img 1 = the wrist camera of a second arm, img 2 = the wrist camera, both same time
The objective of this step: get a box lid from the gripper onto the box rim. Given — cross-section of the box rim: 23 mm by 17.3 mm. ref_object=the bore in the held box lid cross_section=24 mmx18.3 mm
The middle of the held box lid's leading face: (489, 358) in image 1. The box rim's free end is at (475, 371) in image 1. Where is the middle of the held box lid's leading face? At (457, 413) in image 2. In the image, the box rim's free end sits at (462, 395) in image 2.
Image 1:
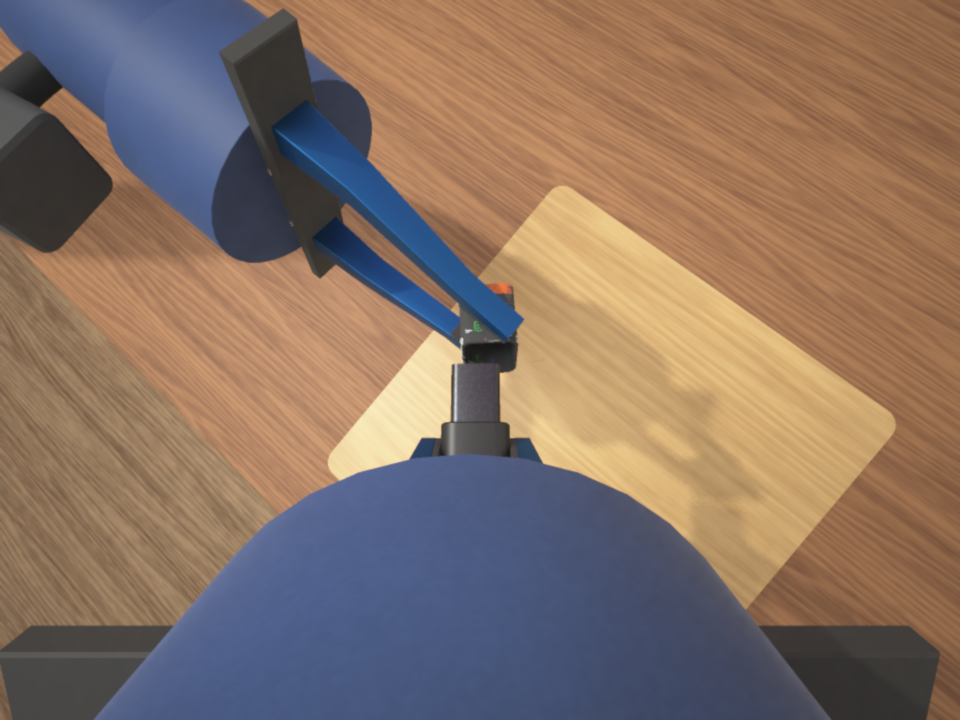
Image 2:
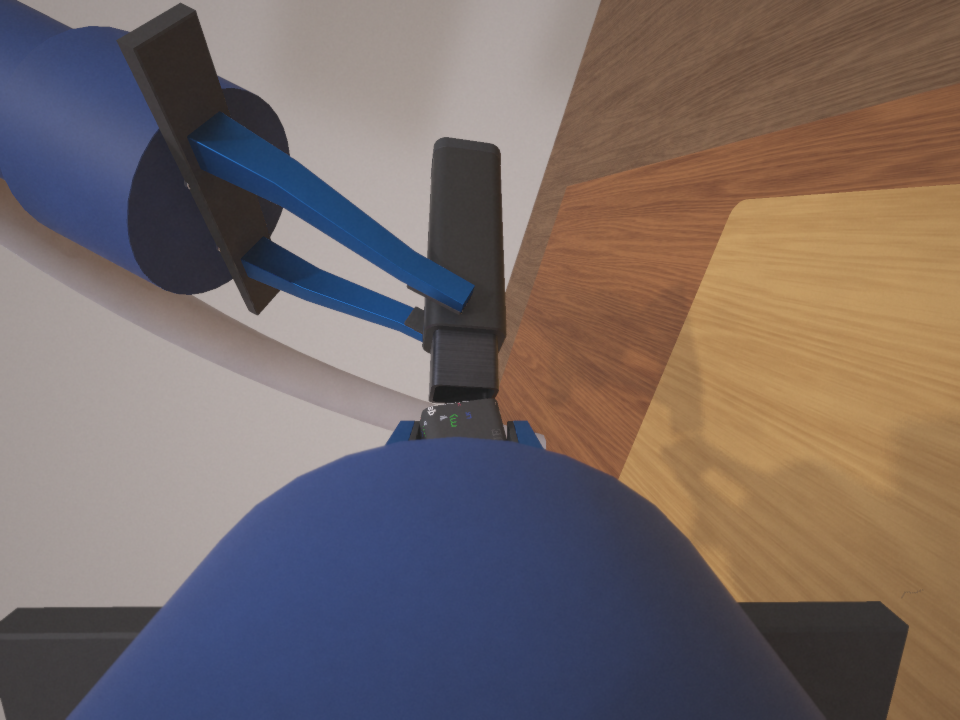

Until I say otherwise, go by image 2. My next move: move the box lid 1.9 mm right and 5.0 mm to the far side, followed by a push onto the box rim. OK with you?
No. That move goes the wrong way. Swing the box lid's tail end 12° left, pivoting on its leading end. Move the box lid 1.9 mm right and 5.0 mm to the near side. Then slide it straight on.
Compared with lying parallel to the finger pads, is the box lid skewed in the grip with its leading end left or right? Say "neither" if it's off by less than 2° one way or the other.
left
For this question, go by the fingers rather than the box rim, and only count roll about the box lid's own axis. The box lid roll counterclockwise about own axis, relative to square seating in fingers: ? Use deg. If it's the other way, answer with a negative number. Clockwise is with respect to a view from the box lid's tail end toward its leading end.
-10
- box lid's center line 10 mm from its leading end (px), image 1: (488, 335)
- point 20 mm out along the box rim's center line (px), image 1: (475, 321)
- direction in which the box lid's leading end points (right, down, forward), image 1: [0.04, 0.89, -0.46]
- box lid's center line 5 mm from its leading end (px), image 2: (460, 426)
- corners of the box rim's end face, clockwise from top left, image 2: (431, 384), (500, 388), (490, 406), (427, 402)
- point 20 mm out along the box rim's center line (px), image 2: (462, 452)
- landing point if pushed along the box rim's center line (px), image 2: (457, 401)
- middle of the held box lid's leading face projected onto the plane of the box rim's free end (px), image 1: (489, 370)
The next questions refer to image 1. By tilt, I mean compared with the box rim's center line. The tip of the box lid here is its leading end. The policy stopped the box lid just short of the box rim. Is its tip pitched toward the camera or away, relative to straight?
Its tip is pitched toward the camera.
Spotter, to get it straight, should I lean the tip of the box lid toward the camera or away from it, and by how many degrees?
Away from the camera, 12°
